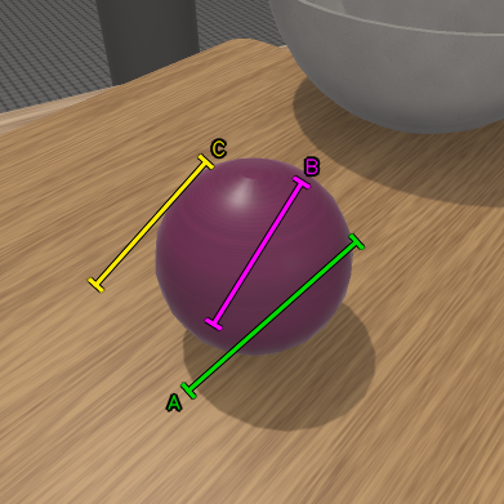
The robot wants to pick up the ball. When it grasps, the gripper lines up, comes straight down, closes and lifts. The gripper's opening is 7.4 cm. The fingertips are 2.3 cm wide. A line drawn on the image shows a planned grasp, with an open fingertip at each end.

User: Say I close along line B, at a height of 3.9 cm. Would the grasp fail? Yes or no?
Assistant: No
